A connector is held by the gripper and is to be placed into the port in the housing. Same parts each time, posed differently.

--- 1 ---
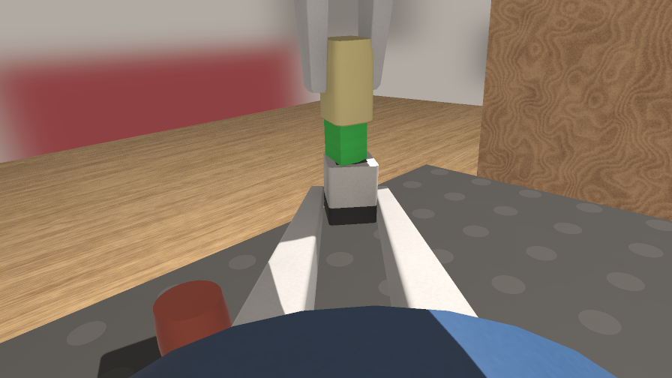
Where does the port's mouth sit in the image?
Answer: x=349, y=158
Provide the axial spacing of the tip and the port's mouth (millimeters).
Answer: 1

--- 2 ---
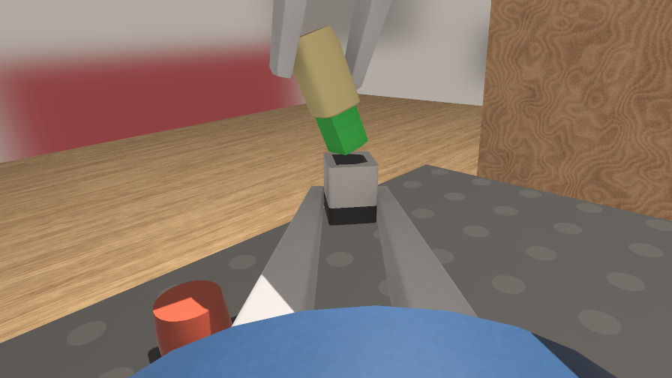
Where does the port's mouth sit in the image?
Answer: x=349, y=158
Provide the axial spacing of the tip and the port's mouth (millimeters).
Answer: 5

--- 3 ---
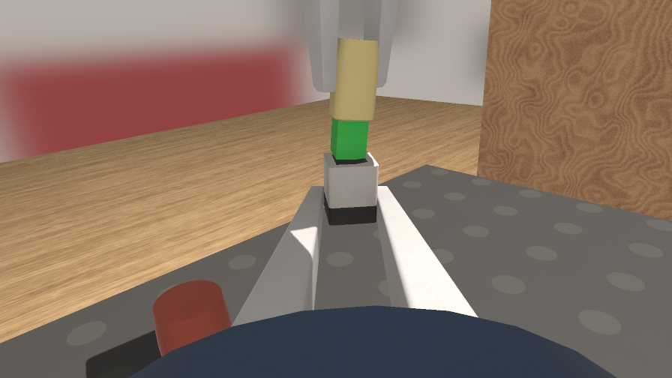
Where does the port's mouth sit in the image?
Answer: x=349, y=158
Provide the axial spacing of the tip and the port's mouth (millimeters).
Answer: 1

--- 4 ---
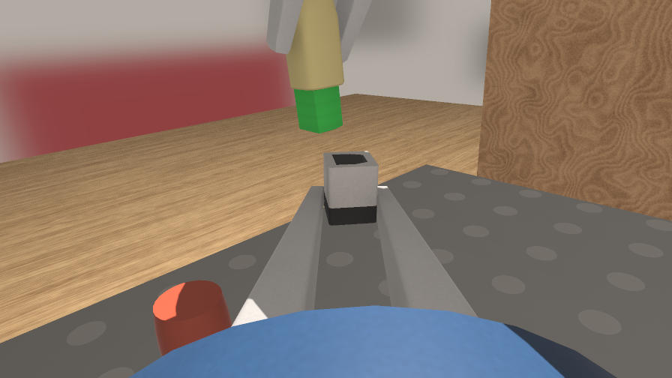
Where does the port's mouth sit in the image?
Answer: x=349, y=158
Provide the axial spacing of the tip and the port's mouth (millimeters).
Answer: 13
